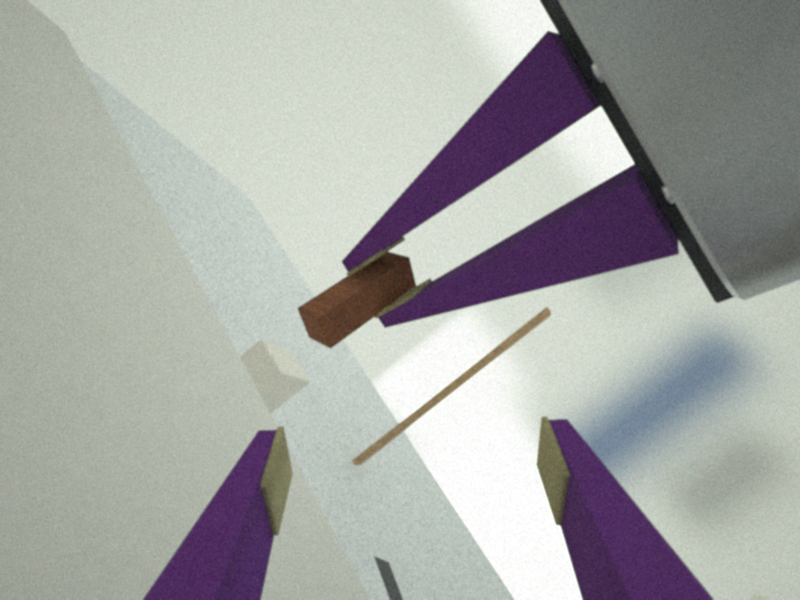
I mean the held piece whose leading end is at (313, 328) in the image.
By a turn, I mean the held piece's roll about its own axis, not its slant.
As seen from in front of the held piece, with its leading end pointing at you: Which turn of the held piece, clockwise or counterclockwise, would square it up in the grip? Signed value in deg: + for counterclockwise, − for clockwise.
31
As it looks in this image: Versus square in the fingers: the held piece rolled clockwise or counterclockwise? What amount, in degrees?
clockwise, 31°
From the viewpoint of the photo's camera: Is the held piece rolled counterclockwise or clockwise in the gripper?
clockwise
